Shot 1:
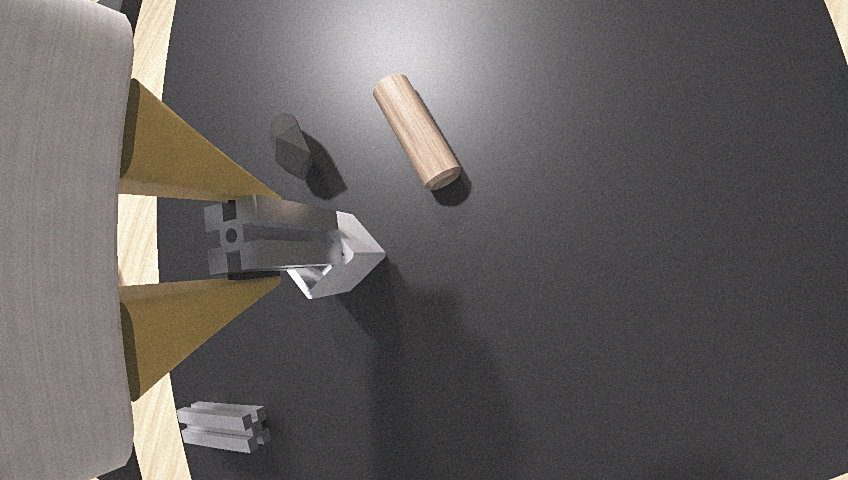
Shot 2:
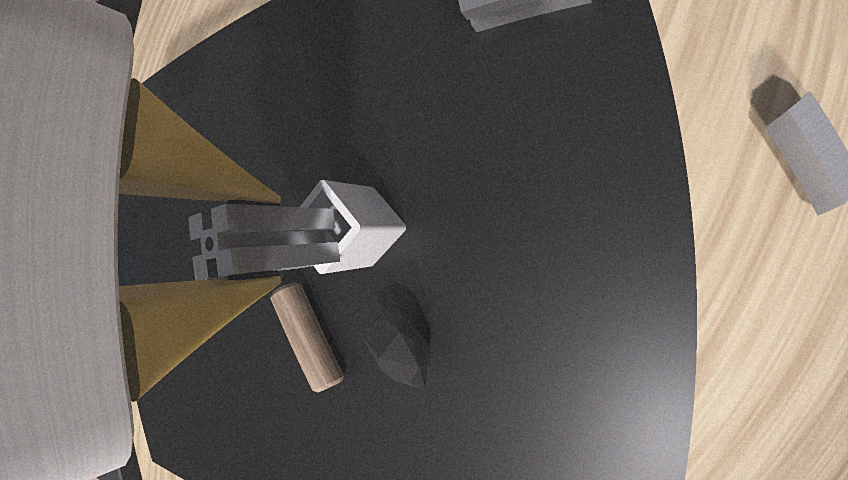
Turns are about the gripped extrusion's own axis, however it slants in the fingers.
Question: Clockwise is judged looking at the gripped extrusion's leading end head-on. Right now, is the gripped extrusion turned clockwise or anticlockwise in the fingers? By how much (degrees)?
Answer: clockwise, 9°
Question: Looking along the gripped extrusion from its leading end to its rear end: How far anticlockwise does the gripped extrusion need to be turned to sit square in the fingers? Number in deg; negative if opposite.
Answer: 9
